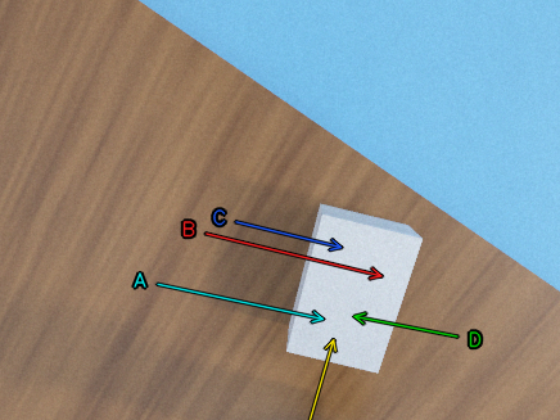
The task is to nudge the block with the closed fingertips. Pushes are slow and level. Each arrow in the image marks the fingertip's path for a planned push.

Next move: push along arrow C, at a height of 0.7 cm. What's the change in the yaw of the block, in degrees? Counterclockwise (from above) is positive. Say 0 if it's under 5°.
-42
